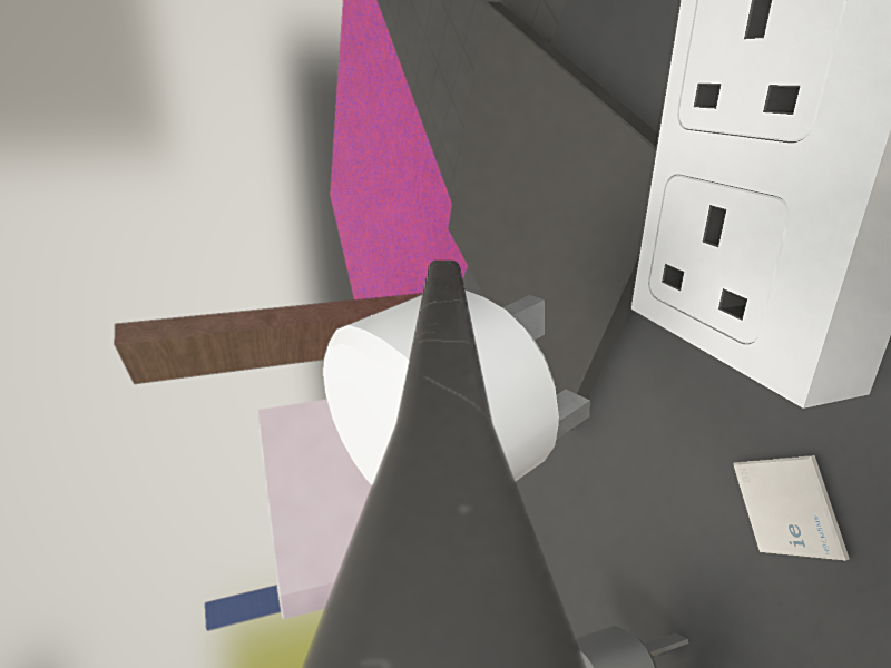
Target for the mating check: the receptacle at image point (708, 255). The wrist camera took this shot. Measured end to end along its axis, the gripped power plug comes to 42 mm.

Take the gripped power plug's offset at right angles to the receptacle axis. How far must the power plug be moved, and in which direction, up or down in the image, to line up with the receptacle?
17 mm up

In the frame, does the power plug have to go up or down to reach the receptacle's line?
It has to go up in the frame.

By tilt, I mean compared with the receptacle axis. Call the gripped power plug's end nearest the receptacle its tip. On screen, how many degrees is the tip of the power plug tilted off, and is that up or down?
14°, up

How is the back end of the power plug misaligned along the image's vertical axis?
Tilted down

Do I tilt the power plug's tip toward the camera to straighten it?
Yes.

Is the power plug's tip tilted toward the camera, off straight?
No.

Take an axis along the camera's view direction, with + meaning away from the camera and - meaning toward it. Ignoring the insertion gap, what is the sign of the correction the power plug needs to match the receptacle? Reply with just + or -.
+

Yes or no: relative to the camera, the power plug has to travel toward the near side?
No

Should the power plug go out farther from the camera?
Yes
